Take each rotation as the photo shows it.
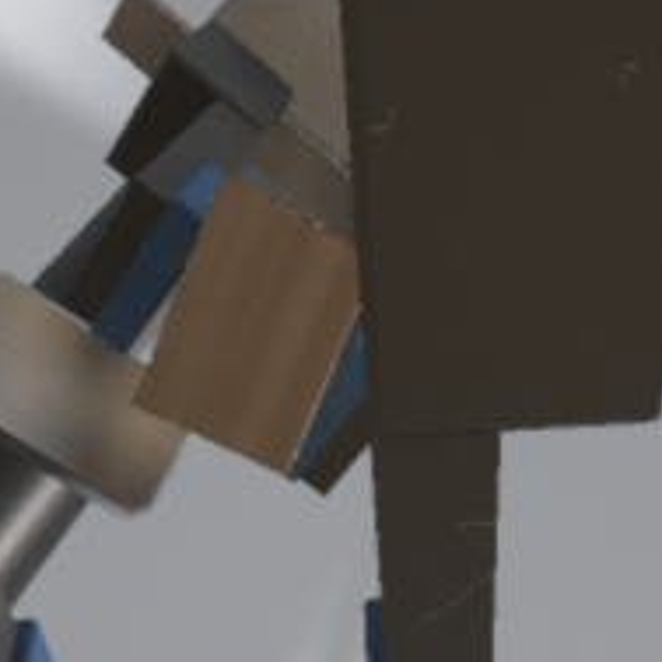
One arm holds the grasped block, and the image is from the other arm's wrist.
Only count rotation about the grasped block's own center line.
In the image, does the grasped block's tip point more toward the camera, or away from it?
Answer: toward
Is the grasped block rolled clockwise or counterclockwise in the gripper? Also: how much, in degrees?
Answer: 12 degrees counterclockwise
